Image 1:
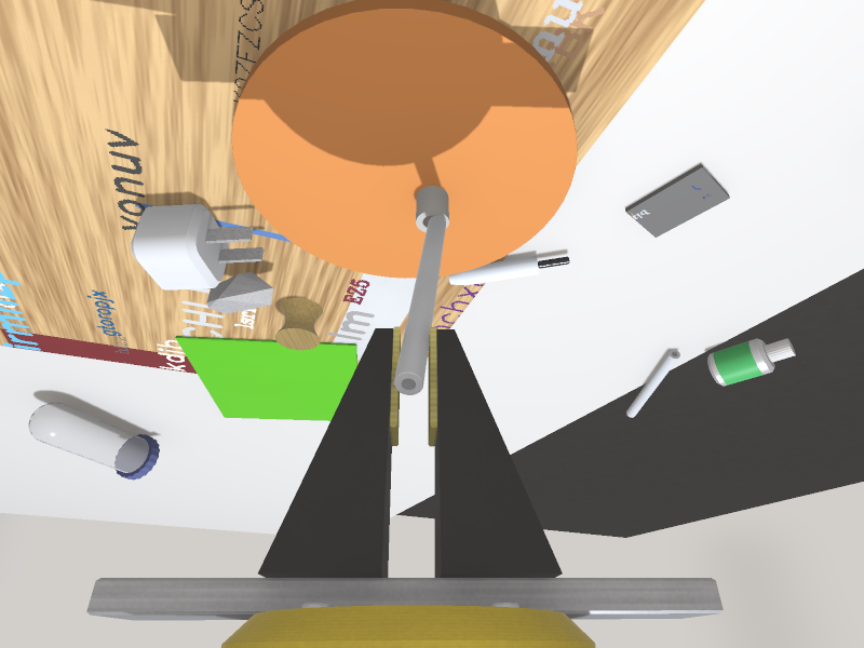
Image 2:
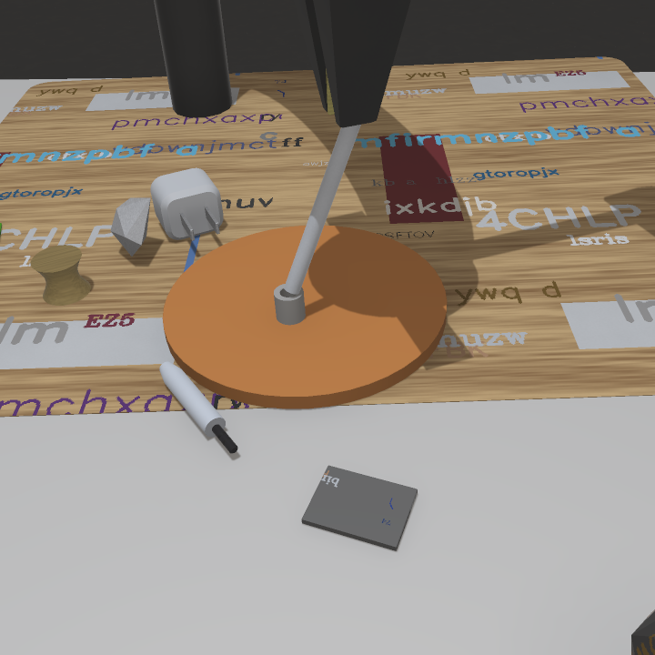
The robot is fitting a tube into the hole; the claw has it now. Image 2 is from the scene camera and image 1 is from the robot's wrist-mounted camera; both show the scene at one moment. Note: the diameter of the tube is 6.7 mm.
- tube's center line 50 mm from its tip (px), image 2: (332, 176)
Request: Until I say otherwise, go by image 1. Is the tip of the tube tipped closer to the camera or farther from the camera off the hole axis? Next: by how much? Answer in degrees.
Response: farther, 26°
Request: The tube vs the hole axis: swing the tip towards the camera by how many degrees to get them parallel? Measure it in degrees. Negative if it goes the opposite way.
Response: 26
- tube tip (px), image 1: (437, 224)
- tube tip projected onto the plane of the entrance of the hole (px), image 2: (291, 293)
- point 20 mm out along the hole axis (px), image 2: (284, 251)
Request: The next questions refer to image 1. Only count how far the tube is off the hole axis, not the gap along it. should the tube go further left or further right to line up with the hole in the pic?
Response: further left
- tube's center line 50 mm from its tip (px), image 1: (425, 290)
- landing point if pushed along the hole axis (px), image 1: (437, 220)
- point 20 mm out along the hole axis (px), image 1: (432, 265)
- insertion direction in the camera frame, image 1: [0.00, -0.85, 0.52]
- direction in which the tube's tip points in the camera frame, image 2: [-0.34, 0.86, 0.39]
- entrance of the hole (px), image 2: (288, 291)
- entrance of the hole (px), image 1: (432, 222)
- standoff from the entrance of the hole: 1.6 mm
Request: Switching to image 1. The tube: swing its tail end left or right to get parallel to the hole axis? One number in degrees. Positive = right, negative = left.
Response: 4
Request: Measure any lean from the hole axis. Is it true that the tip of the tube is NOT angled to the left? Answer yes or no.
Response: yes
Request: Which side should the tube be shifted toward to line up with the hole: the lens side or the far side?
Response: the far side
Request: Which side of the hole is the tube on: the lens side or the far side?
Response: the lens side
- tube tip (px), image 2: (291, 290)
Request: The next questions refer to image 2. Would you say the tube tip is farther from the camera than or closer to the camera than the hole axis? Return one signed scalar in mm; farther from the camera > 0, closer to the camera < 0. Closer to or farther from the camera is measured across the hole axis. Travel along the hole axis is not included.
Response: -1.4
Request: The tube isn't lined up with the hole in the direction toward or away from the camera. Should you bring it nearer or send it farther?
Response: Farther
